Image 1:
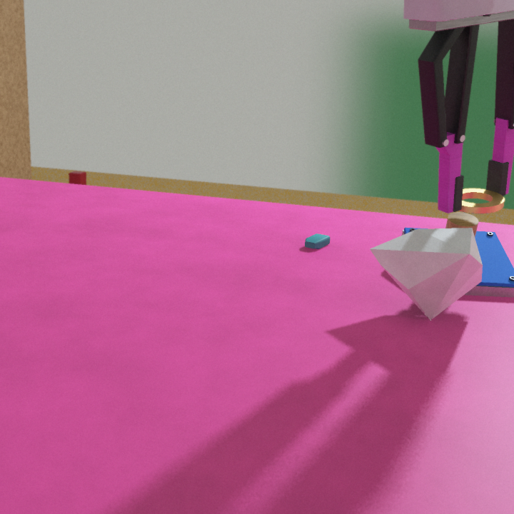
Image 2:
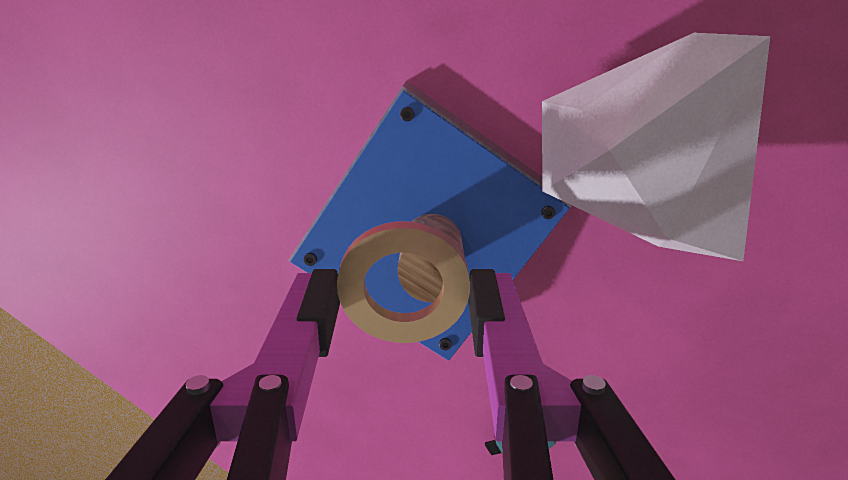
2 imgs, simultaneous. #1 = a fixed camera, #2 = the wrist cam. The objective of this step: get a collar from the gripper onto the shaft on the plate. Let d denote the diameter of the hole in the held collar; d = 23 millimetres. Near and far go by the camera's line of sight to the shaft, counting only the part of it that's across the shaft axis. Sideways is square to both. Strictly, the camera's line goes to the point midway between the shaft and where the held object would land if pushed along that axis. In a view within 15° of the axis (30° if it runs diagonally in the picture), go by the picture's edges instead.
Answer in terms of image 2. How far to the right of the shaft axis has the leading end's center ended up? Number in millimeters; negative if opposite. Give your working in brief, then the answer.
Leading end at (404, 280), shaft at (432, 270)
Gap along the axis ≈ 10.7 mm
Pushed straight on, it lands at (405, 267)
Its miss has a component of 26.6 px to the left
Scale that way ≈ 3.22 px/mm
Offset = 26.6 / 3.22 = 8.3 mm
Final answer: -8.3

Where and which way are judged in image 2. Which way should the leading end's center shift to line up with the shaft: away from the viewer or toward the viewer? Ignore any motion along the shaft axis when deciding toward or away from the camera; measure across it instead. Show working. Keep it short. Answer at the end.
Image 2: leading end at (404, 280), shaft at (432, 270)
Image 1: leading end at (475, 203), shaft at (463, 219)
Let g be the gap along the axis, d the offset away from image 2's camera, and s the offset to the right in image 2
s ≈ -8.2 mm
In image 2 it looks 2.6 mm out along the axis: 0.35 g + 0.93 d + 0.06 s = 2.6
In image 1 it looks 12.2 mm out along the axis: 0.89 g + 0.29 d - 0.34 s = 12.2
Solving: g = 10.8 mm, d = -0.7 mm
Final answer: away

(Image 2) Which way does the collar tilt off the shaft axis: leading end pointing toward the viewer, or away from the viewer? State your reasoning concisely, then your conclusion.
If it were straight, the collar would be seen about 22° from end-on
It's seen about 30° from end-on
Its tail end leans 30 - 22 = 8° away from the viewer, so its leading end points toward the viewer
Final answer: toward

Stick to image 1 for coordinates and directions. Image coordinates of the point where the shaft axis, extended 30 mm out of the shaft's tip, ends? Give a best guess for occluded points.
(471, 181)

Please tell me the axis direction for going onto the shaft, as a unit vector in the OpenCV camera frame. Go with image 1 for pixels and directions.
[-0.04, 0.85, 0.52]

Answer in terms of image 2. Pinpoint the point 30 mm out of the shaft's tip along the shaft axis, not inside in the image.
(432, 311)

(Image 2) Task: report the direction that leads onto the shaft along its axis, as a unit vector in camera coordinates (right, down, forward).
[0.01, -0.31, 0.95]

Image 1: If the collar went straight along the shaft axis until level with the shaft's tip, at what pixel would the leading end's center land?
(472, 217)

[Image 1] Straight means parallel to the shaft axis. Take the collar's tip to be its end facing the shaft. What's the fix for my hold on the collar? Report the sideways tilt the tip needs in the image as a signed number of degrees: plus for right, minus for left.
-7°

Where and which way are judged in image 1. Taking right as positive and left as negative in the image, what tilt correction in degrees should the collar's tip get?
-7°
